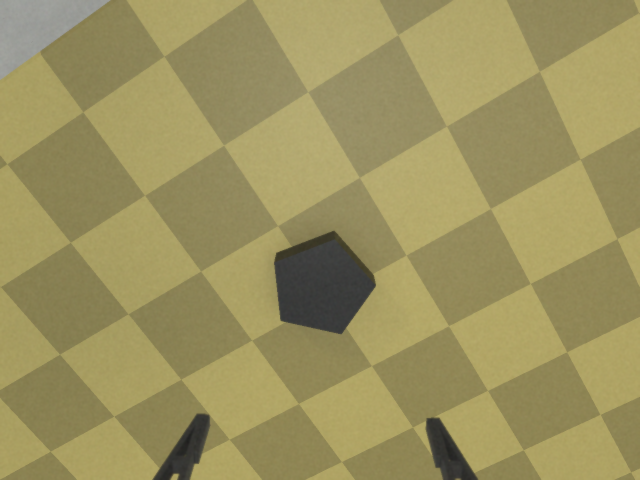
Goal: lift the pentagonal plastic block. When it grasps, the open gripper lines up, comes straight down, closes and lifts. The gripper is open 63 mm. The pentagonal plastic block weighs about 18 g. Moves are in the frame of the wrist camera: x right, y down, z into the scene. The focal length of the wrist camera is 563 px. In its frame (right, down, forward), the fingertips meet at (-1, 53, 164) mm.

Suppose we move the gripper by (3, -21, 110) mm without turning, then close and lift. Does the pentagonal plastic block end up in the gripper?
Yes

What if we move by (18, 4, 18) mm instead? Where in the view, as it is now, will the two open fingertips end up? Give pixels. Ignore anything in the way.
(275, 414) and (470, 417)

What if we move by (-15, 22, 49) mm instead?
(197, 435) and (363, 437)

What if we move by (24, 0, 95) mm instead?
(302, 354) and (439, 356)
